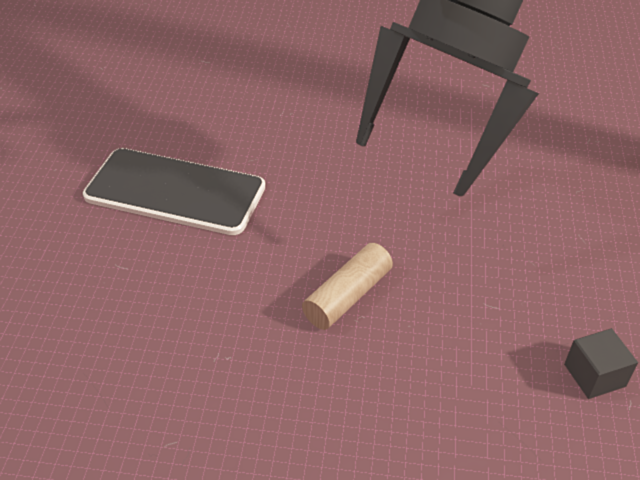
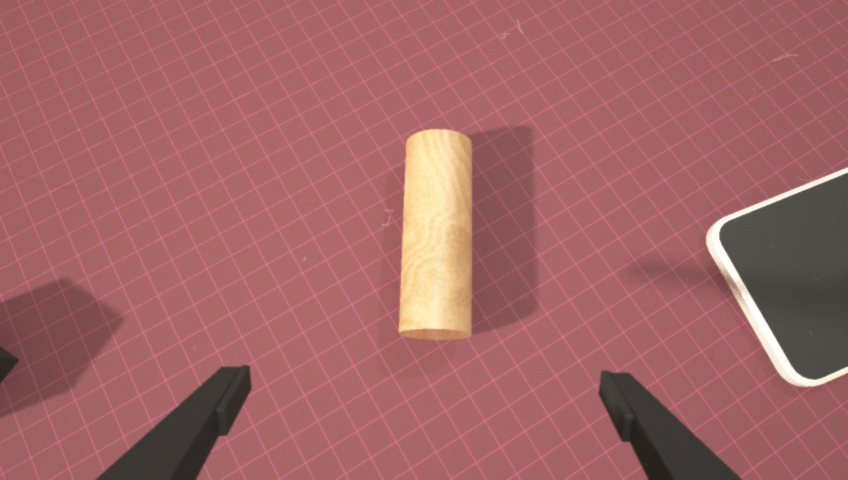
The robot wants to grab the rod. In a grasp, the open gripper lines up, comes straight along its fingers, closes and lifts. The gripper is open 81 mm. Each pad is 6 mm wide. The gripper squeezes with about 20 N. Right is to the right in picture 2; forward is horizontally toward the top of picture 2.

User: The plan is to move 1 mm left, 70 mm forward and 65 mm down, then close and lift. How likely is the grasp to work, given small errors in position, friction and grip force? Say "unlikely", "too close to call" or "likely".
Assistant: unlikely

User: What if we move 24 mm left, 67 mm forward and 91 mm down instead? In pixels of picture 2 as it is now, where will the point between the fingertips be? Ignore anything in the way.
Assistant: [365, 229]

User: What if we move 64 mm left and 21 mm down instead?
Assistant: [183, 385]
